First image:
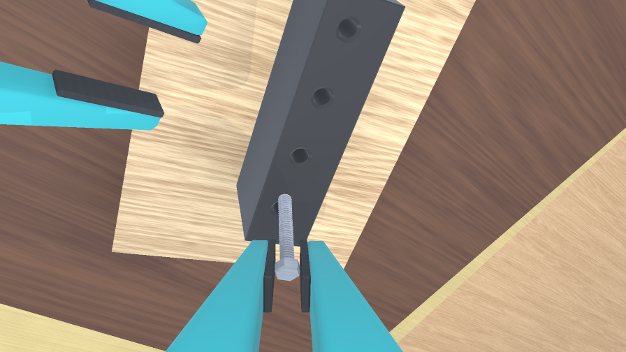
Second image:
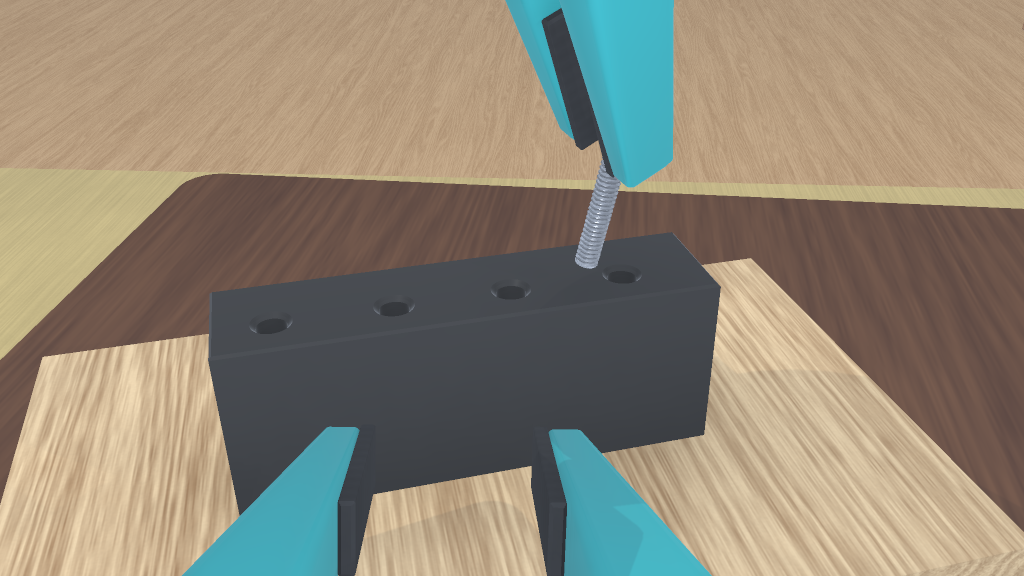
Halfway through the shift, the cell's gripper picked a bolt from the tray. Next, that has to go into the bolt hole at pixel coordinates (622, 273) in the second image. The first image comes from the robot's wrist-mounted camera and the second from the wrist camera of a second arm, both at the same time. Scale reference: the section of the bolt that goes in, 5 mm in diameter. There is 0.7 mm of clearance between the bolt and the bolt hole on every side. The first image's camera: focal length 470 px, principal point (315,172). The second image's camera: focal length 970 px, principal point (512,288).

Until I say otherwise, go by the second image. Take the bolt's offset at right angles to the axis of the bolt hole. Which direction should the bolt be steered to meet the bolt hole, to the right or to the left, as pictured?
It should be steered to the right.
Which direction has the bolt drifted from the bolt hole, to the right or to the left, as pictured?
It has drifted to the left.
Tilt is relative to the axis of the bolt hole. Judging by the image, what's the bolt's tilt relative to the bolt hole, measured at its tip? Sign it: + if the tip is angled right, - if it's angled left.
-12°
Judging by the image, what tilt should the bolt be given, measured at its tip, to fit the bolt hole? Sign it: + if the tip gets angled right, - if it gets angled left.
12°
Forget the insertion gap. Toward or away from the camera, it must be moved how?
Away from the camera
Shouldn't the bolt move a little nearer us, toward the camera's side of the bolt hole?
No
